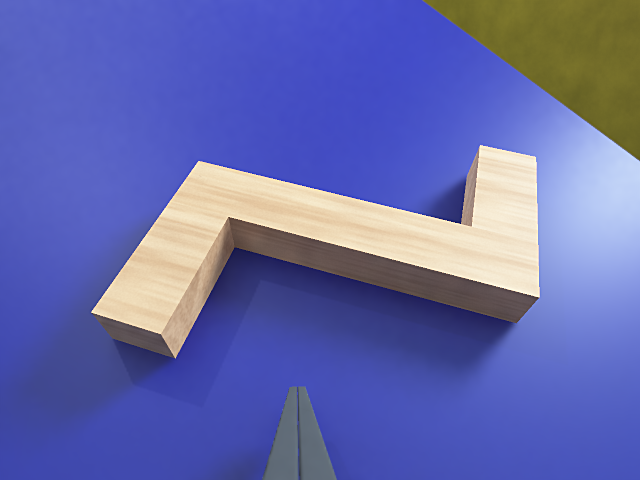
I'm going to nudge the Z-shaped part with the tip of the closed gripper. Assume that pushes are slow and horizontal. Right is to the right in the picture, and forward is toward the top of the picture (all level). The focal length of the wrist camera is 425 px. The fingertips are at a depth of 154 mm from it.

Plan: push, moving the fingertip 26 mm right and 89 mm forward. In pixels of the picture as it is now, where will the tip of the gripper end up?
(356, 215)

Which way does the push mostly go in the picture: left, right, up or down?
up

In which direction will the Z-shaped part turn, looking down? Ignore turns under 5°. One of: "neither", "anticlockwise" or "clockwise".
neither
